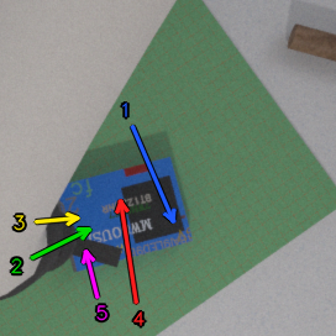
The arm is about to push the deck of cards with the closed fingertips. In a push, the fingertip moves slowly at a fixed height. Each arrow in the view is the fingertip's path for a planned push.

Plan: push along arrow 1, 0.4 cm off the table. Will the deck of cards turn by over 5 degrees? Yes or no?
Yes
